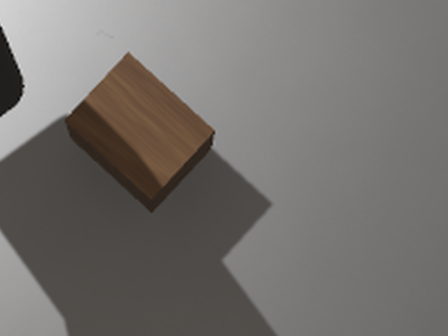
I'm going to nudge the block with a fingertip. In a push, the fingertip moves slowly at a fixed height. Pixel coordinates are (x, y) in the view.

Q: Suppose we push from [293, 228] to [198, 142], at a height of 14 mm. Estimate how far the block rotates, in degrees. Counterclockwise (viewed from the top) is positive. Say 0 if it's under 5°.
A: 21
